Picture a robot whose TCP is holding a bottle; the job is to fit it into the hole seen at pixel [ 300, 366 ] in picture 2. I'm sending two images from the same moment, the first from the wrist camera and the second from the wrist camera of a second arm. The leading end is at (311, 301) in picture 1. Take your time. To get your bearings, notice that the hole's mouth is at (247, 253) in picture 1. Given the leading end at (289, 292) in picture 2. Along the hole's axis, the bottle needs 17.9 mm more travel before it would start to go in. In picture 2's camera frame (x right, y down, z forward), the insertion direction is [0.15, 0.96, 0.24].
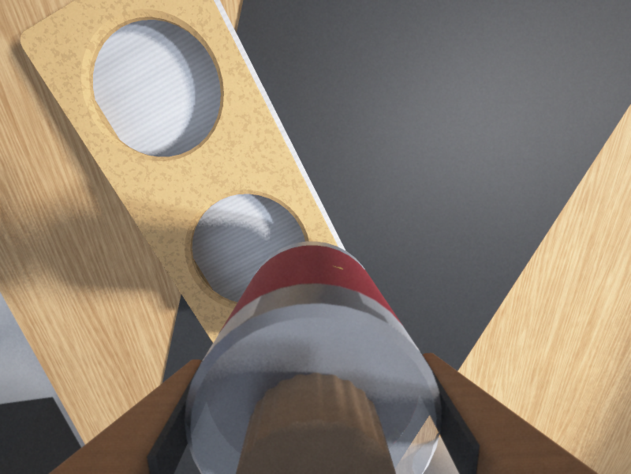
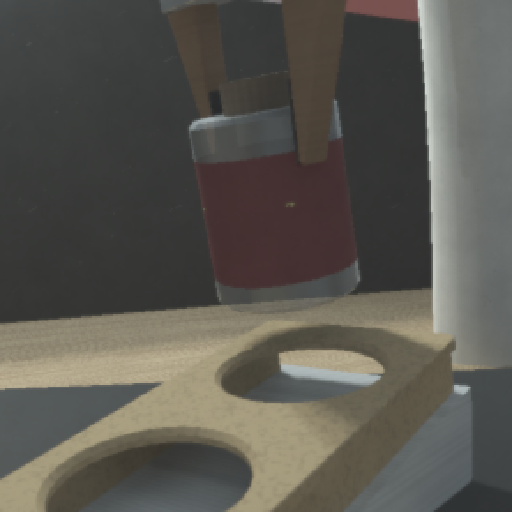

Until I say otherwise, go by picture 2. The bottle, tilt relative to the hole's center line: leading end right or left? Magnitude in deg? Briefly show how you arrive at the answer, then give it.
Leading end at (289, 292)
50 mm back along its center line: (269, 166)
If it were straight, that would be at (273, 165)
The difference has a component of 3.9 px left
At about 2.67 px/mm, that's 3.9 / 2.67 = 1.5 mm
Its tail end leans asin(1.5 / 50) = 2° that way, so its leading end points right
=> right, 2°
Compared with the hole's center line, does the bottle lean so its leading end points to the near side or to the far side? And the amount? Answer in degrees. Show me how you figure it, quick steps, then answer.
If it were straight, the bottle would be seen about 74° from end-on
It's seen about 74° from end-on
Its tail end leans 74 - 74 = 0°
=> 0°
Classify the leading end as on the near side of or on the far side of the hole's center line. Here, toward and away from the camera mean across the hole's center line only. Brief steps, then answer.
Picture 2: leading end at (289, 292), hole at (300, 366)
Picture 1: leading end at (311, 301), hole at (247, 253)
Let g be the gap along the axis, d the offset away from picture 2's camera, and s the offset to the right in picture 2
s ≈ -0.8 mm
In picture 2 it looks 29.5 mm out along the axis: 0.93 g + 0.36 d = 29.5
In picture 1 it looks 35.2 mm across the axis (right is positive): 0.99 d + 0.14 s = 35.2
Solving: g = 17.9 mm, d = 35.7 mm
=> far side
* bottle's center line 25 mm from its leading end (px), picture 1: (312, 327)
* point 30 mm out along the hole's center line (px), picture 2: (290, 285)
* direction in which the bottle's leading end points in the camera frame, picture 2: [0.18, 0.95, 0.25]
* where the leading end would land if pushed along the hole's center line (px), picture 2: (294, 334)
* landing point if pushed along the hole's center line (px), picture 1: (311, 286)
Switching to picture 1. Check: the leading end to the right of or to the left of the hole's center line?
right
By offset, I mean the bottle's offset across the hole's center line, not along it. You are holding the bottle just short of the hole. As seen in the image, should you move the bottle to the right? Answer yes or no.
No
